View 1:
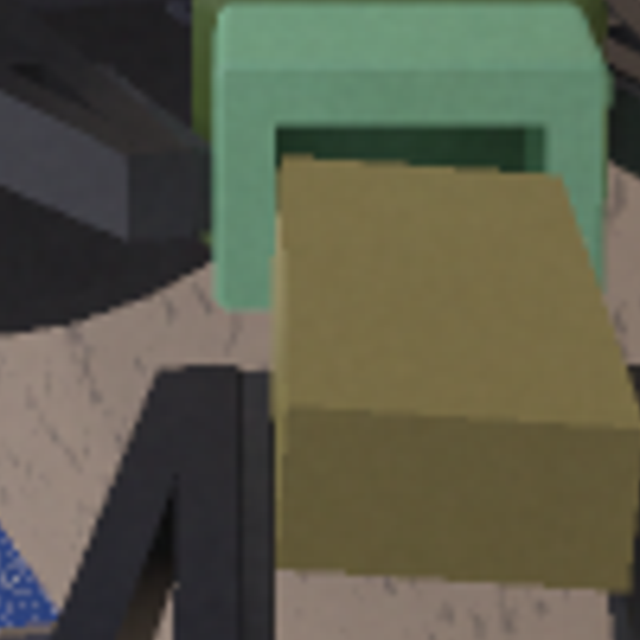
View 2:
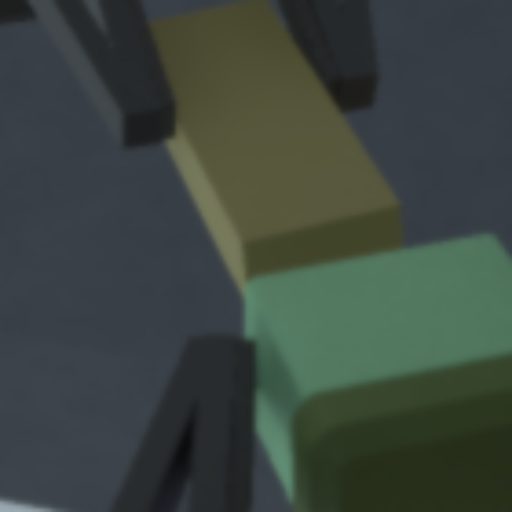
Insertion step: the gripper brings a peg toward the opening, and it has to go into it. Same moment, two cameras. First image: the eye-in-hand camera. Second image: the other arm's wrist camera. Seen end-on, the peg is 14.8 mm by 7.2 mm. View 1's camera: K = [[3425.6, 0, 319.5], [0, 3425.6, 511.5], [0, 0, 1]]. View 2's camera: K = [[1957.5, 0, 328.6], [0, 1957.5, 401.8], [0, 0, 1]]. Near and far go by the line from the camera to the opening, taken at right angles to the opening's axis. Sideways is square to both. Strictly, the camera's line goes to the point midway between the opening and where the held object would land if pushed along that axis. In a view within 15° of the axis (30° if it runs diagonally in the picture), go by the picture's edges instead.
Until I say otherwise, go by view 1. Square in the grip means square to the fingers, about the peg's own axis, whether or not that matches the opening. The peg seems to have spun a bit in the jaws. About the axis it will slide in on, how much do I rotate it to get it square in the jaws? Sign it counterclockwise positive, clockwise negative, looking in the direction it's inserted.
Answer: 4.0°

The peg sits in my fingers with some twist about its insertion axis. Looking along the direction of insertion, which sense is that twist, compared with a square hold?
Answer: Clockwise

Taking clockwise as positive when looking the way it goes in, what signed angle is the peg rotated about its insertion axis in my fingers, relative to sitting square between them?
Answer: 4.0°

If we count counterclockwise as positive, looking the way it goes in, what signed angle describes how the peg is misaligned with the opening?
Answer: -4.0°

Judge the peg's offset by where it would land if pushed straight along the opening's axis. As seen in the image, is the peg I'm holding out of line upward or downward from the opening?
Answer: upward
